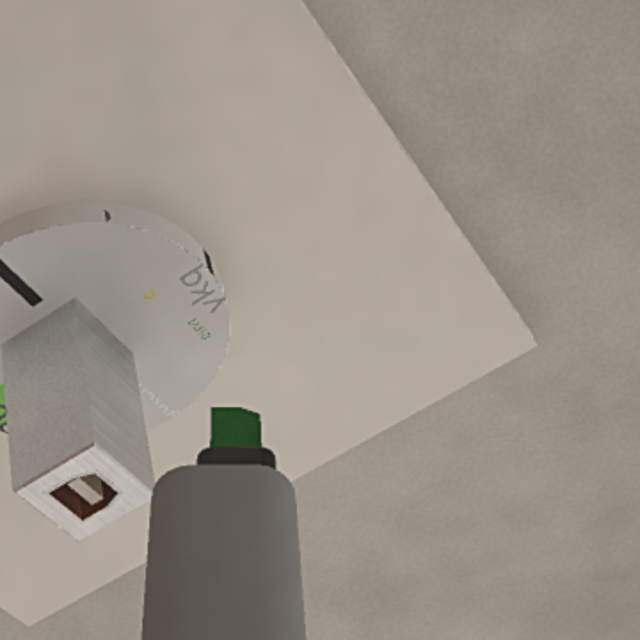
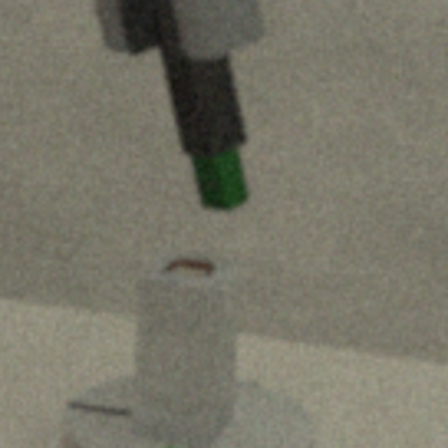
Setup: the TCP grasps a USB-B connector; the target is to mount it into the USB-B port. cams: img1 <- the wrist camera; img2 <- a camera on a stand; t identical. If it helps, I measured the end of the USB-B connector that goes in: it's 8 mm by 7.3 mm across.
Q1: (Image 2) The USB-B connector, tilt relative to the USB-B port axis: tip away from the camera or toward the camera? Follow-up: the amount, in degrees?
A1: 3.4° toward
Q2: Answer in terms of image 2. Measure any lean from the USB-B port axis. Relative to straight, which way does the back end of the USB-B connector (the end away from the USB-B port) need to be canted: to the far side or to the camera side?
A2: Camera side
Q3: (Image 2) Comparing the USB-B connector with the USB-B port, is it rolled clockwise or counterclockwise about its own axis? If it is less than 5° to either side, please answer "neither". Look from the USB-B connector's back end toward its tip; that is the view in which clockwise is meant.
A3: clockwise
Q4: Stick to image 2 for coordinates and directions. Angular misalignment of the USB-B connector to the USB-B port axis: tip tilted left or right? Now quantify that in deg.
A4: 15.1° right
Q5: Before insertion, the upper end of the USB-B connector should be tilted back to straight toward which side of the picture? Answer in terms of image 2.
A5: Right
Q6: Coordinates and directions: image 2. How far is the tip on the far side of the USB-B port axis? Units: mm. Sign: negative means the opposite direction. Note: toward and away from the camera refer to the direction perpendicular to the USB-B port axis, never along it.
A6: 26.3
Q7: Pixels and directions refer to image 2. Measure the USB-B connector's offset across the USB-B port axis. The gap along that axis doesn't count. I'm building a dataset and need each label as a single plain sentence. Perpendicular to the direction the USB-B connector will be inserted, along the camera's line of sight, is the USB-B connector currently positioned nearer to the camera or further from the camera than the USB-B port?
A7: It is positioned further from the camera.
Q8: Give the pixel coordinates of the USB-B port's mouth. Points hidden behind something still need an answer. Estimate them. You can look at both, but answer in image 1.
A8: [86, 495]
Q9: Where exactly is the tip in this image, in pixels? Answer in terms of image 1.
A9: [235, 429]
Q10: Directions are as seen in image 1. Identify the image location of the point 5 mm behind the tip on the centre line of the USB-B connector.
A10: [235, 447]
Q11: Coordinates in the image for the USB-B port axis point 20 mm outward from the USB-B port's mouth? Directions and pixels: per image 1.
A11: [98, 595]
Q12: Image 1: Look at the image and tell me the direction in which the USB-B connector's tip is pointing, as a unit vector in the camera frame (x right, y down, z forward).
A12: [0.00, -0.57, 0.82]
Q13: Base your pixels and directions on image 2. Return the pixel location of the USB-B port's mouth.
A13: [191, 267]
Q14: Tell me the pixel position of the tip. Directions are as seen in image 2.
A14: [227, 204]
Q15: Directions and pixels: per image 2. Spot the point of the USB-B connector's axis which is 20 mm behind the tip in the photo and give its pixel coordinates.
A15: [207, 110]
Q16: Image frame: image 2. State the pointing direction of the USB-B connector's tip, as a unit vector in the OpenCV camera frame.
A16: [0.18, 0.92, 0.35]
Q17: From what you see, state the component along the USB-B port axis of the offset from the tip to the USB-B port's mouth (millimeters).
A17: 3.7
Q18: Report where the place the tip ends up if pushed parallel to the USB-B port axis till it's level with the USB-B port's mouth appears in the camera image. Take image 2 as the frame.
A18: [226, 222]
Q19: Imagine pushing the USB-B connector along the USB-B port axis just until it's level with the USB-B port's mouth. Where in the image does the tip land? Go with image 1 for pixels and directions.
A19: [231, 411]
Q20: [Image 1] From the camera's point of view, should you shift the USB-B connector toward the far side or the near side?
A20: The far side
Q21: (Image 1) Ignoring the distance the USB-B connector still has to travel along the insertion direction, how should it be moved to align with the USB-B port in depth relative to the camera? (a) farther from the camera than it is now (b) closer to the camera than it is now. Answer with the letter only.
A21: a
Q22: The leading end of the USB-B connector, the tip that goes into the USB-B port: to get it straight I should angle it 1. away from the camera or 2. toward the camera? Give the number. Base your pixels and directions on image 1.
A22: 2
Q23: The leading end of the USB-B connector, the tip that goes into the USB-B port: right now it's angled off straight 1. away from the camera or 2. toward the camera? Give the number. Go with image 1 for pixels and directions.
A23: 1
